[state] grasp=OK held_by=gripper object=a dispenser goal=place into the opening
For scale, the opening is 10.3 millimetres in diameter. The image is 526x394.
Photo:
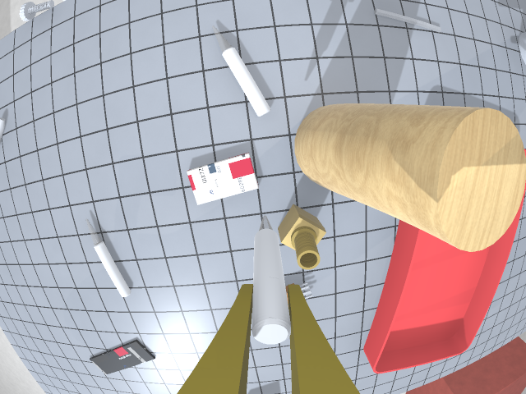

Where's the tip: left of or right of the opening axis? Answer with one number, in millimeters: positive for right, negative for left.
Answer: -20.6
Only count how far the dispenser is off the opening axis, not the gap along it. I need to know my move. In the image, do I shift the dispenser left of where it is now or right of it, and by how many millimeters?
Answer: Right of it, 20.6 mm
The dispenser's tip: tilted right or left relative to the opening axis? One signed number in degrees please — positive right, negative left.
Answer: -3
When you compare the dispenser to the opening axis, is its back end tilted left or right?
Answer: Right
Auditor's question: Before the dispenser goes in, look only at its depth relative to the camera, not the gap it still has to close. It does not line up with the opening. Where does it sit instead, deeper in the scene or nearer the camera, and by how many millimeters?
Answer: Nearer the camera, 33.8 mm
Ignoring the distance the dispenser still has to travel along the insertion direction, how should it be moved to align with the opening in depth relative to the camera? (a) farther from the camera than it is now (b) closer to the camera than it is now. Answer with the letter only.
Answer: a
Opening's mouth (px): [308, 260]
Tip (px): [265, 216]
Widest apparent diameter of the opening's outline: 18 px
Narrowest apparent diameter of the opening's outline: 14 px
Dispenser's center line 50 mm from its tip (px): [268, 275]
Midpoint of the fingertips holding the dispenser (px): [270, 288]
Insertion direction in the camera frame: [0.03, -0.33, 0.94]
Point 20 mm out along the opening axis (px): [313, 281]
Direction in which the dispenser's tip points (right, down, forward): [-0.02, -0.33, 0.94]
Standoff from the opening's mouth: 7.5 mm
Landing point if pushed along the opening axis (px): [265, 211]
